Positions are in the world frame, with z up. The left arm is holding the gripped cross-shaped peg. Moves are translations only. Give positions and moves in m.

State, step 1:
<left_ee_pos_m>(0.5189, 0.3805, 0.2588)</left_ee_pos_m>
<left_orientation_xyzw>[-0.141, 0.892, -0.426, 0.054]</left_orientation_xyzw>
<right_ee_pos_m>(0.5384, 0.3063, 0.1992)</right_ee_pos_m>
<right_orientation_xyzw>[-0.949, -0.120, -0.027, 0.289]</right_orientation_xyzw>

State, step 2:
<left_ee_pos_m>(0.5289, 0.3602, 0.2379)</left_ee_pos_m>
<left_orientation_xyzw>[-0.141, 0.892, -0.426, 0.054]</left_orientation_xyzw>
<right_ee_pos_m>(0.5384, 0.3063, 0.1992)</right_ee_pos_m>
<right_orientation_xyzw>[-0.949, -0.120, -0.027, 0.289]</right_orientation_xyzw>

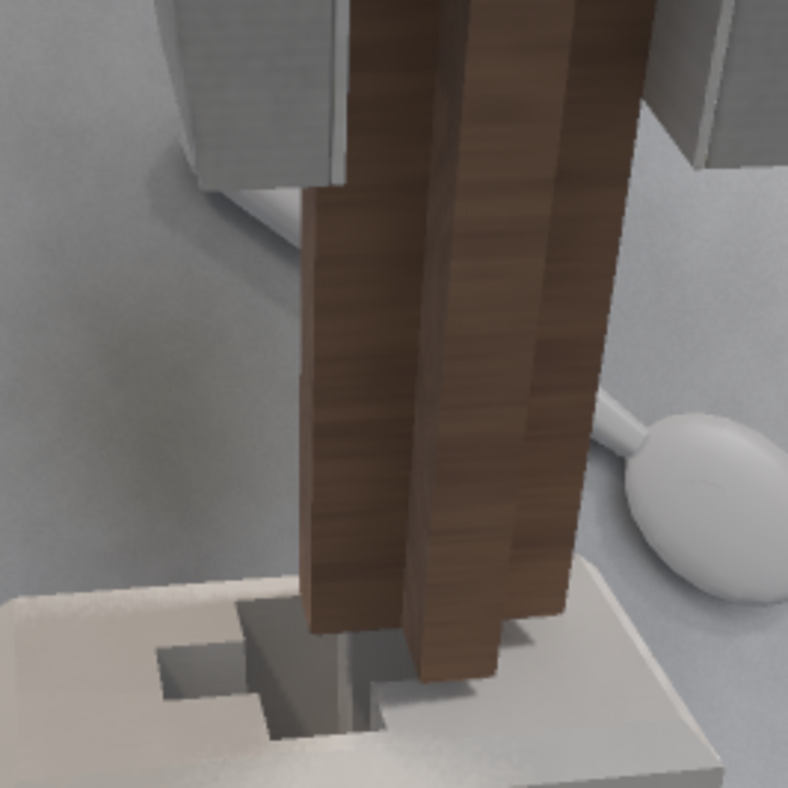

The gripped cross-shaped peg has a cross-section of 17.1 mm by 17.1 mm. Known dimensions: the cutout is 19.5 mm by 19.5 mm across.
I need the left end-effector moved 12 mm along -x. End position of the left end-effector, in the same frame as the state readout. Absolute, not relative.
(0.5169, 0.3602, 0.2379)
